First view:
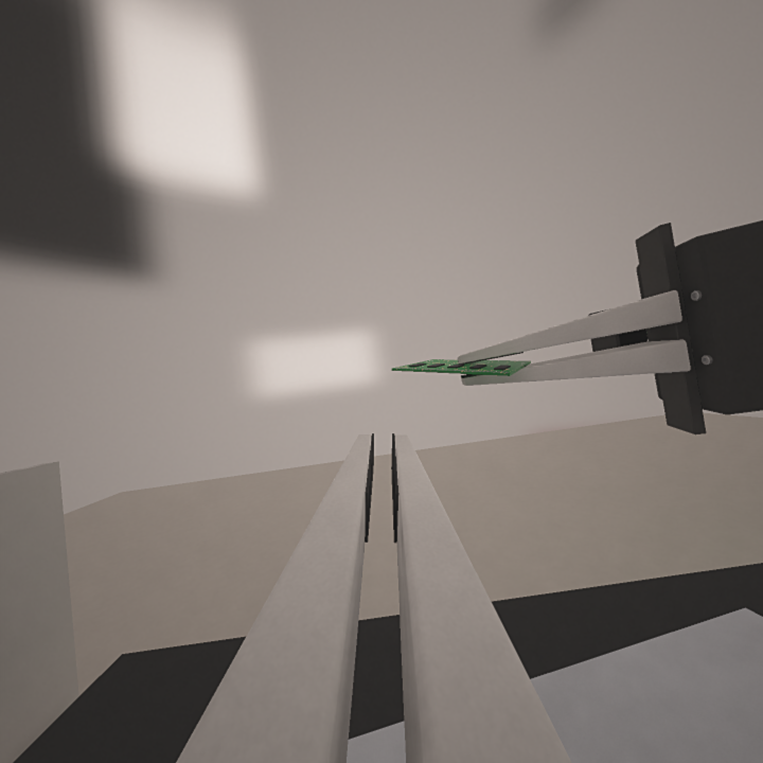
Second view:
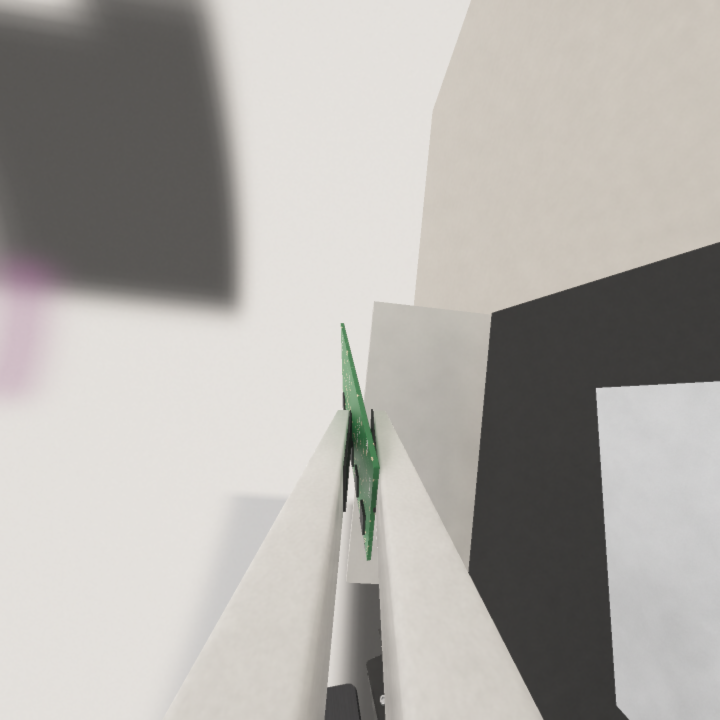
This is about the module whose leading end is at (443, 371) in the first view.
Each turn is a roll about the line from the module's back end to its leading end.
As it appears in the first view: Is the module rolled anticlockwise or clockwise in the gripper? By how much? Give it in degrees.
clockwise, 11°

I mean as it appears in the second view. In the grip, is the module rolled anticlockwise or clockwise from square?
anticlockwise

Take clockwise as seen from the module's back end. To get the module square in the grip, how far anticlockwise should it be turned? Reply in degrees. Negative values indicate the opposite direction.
-11

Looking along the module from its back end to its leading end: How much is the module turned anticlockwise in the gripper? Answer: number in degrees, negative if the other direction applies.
11
